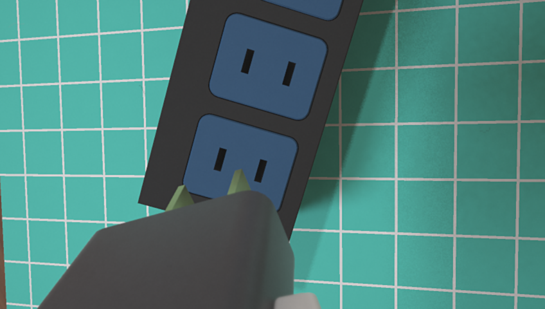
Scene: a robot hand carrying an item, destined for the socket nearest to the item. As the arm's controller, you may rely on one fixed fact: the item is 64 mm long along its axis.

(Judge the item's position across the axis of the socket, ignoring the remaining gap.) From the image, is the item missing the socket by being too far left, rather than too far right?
Yes

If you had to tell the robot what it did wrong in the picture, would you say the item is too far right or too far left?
I'd say it's too far left.

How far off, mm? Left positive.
3.5 mm

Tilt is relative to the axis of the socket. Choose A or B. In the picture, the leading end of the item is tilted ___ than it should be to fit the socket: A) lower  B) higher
B

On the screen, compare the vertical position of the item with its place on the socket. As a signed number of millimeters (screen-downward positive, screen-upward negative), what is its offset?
-1.1 mm

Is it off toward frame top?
Yes

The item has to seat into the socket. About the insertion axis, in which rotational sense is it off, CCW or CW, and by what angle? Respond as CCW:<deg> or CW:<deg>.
CCW:35

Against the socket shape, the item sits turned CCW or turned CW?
CCW

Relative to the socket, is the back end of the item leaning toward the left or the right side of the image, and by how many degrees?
Toward the left side, 6 degrees
